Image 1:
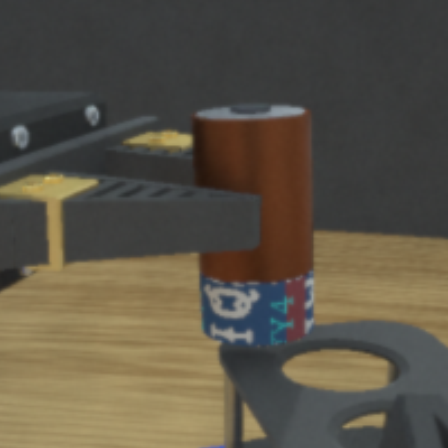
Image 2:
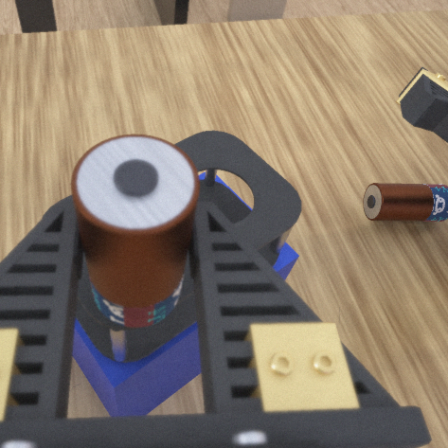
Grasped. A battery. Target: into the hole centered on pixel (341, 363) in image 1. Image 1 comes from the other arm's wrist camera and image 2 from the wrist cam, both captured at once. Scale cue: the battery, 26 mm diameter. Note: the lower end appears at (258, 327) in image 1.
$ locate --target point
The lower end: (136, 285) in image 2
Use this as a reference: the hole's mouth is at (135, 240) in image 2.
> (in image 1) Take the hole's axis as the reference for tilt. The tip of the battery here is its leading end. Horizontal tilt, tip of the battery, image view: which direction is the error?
Right
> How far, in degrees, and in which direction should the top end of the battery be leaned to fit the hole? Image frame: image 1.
2° to the right
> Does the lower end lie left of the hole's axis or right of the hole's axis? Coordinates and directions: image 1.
left
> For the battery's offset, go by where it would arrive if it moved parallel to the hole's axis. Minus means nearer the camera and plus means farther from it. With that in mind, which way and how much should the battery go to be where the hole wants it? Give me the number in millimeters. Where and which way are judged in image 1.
-5 mm
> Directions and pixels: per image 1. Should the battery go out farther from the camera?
No
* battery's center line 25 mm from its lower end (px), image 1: (254, 222)
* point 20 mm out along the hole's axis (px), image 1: (345, 279)
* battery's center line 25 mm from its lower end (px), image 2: (136, 242)
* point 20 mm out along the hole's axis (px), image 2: (135, 204)
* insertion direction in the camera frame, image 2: [-0.06, 0.57, 0.82]
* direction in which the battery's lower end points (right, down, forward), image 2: [-0.06, 0.54, 0.84]
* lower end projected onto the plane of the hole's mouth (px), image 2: (137, 295)
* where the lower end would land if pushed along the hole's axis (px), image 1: (257, 352)
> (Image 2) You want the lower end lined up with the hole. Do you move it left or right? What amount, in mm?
0 mm
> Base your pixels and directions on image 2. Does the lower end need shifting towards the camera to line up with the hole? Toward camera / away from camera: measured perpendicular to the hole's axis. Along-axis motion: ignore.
no
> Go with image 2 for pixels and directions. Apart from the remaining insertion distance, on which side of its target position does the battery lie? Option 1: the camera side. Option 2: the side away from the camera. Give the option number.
1
